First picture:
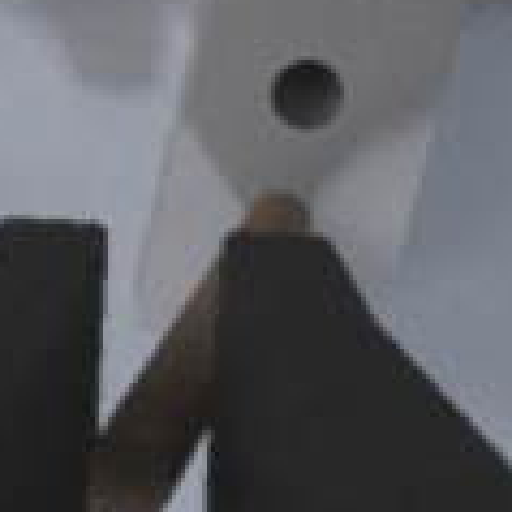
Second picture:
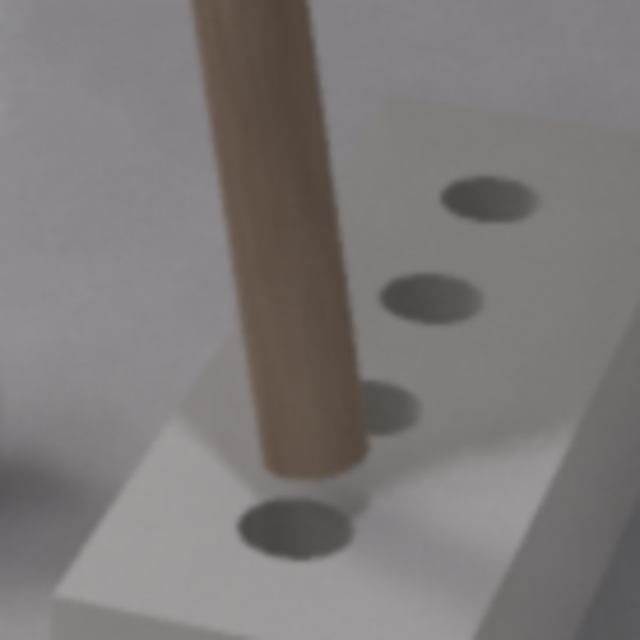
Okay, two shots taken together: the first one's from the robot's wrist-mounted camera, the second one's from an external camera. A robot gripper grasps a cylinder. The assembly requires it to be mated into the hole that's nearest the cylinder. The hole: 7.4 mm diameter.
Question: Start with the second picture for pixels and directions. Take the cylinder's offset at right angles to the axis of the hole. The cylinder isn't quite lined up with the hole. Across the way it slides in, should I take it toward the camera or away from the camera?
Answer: toward
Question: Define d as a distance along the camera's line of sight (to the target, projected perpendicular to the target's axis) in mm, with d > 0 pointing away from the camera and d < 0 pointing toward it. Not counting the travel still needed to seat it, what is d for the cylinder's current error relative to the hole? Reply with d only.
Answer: 3.1
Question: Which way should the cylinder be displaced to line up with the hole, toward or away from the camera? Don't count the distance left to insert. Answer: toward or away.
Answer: toward
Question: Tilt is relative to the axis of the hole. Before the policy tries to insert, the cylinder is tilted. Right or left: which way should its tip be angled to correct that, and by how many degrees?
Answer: Left, 11 degrees
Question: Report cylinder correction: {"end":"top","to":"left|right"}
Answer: {"end":"top","to":"right"}
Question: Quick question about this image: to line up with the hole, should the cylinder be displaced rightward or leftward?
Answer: It should be displaced leftward.
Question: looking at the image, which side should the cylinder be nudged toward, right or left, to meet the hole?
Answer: left
